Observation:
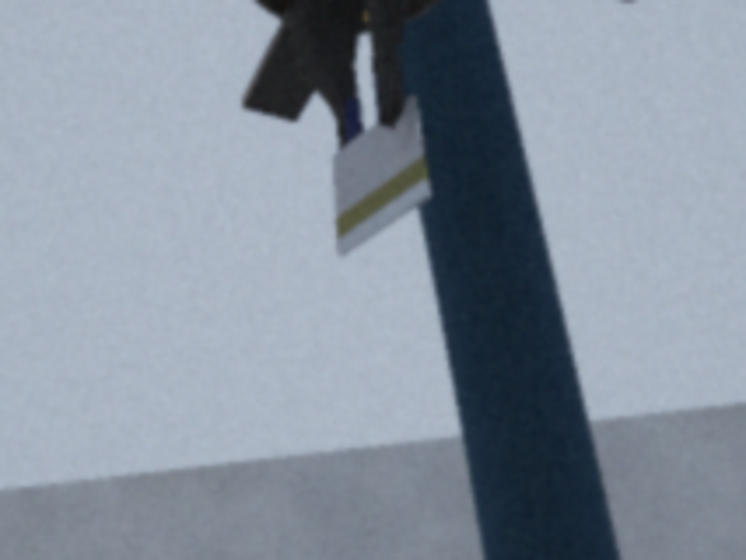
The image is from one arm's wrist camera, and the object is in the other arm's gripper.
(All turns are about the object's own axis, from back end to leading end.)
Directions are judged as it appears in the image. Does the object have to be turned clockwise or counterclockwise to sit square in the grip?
counterclockwise
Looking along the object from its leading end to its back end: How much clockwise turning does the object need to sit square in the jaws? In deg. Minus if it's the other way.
-18
